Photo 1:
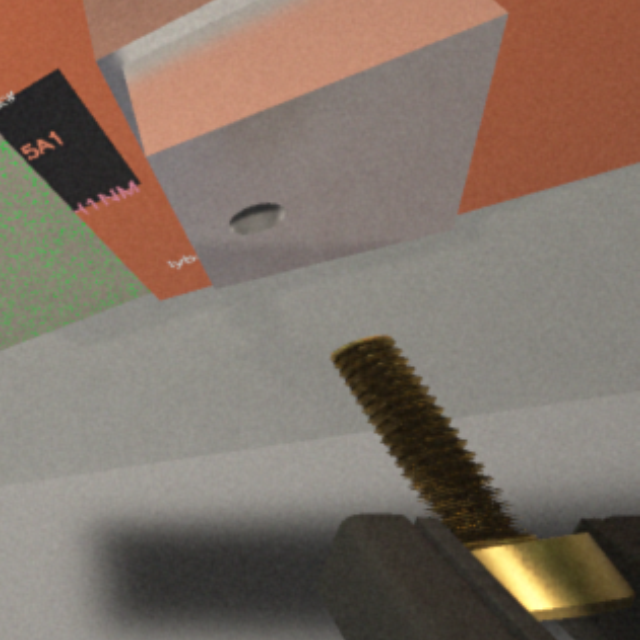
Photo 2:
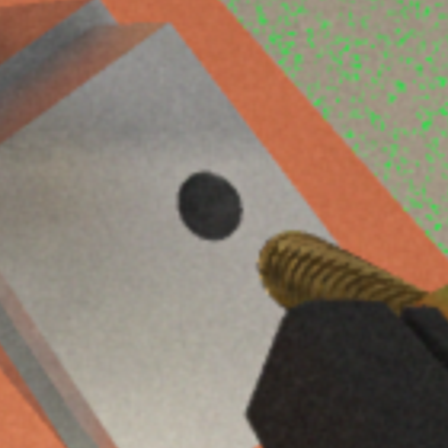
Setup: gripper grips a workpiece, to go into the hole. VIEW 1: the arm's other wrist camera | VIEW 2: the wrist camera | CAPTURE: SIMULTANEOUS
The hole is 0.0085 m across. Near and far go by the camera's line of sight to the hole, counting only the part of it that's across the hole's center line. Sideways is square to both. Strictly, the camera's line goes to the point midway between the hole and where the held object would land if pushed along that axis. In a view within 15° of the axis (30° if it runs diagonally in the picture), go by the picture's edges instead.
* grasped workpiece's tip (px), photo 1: (359, 347)
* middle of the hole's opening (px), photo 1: (256, 219)
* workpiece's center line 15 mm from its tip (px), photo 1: (437, 464)
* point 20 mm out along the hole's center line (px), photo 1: (301, 329)
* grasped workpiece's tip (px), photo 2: (298, 270)
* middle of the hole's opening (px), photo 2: (209, 206)
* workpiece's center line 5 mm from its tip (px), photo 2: (331, 290)
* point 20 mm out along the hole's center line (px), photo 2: (330, 248)
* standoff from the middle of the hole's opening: 23.2 mm
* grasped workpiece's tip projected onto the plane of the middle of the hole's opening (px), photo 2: (164, 216)
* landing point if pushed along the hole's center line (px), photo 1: (297, 214)

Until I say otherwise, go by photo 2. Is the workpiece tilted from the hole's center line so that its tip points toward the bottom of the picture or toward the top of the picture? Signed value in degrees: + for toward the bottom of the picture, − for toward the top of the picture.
-6

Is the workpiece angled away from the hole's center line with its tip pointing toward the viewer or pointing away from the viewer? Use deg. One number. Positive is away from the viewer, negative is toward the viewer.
6

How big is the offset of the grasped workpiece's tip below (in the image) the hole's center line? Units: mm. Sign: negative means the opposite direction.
3.3

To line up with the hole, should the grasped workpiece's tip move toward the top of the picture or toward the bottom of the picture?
up

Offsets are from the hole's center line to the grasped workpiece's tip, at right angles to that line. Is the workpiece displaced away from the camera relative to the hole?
No
